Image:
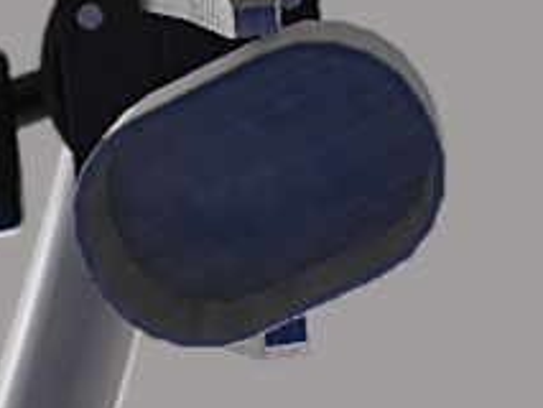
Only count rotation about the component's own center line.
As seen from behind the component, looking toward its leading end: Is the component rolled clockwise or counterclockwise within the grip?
clockwise

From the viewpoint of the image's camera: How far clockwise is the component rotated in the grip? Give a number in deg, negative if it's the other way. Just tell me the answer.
-22

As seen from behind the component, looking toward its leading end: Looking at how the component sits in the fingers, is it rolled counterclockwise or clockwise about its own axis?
clockwise
